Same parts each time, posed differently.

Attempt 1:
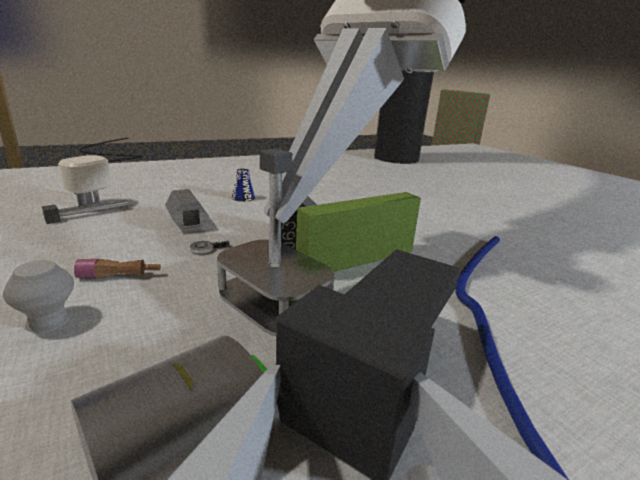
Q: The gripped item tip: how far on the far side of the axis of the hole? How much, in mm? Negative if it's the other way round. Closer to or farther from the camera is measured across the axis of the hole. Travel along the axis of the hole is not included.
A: 0.0
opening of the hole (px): [274, 263]

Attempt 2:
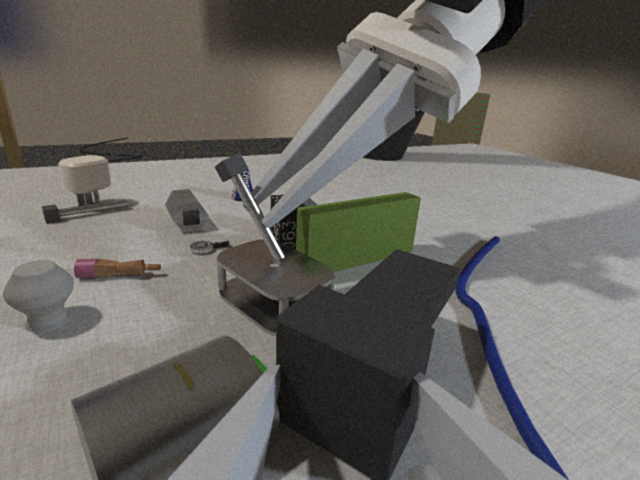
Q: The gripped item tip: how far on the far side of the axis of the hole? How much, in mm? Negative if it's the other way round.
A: +3.2
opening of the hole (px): [274, 263]

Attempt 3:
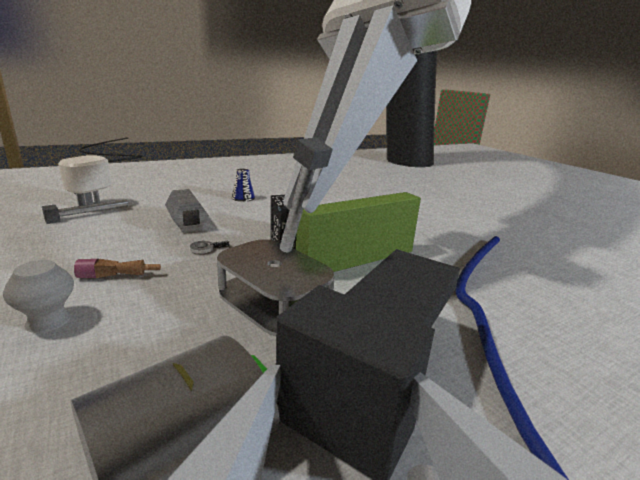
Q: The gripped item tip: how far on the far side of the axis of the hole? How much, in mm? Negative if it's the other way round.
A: -6.3
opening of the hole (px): [274, 263]

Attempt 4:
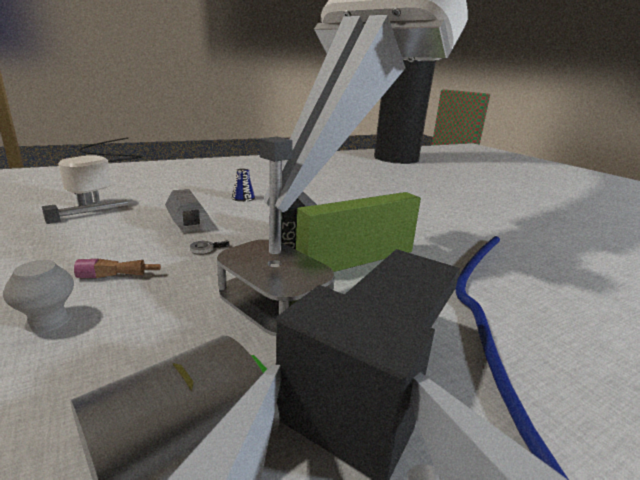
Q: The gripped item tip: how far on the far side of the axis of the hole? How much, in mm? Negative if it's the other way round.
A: 0.0
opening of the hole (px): [274, 263]

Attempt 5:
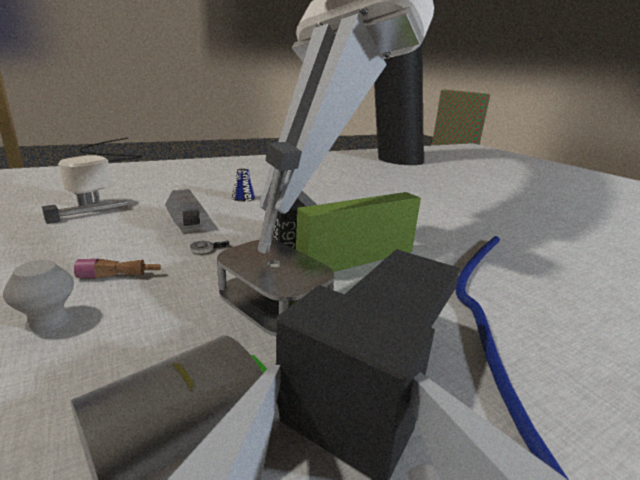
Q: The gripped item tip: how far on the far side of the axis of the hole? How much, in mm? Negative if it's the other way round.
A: +3.0
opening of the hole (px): [274, 263]

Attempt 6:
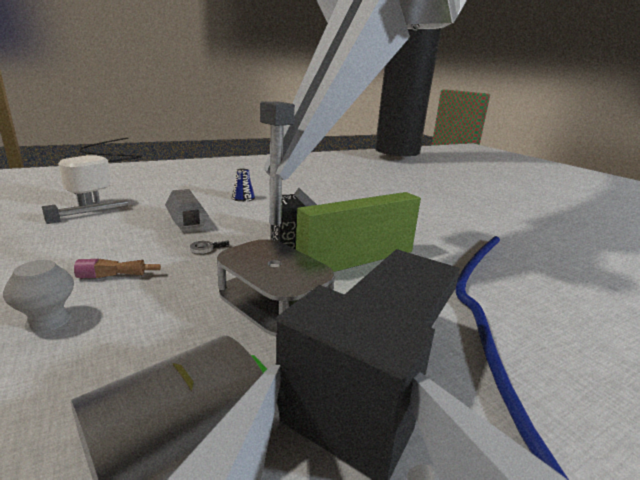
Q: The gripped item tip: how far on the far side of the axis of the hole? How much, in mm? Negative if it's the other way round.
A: +0.3
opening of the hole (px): [274, 263]

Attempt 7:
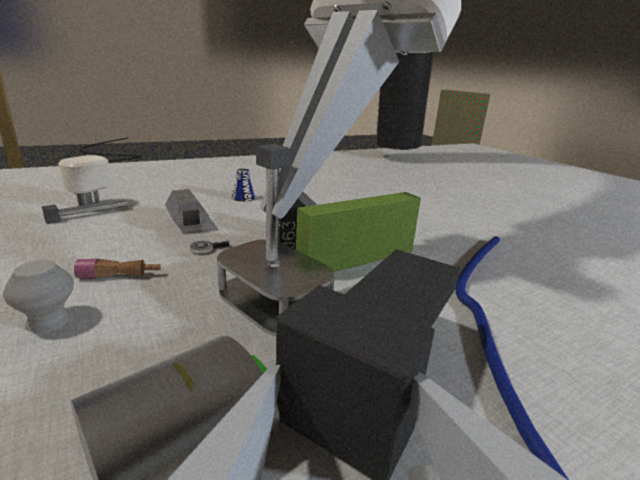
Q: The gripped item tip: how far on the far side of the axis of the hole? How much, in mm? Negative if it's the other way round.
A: -0.8
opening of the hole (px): [274, 263]

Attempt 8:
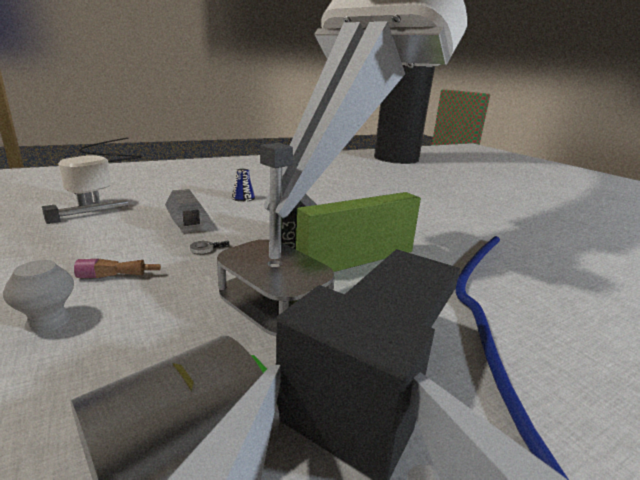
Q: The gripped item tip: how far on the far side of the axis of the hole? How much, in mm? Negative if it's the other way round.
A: +0.1
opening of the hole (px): [274, 263]
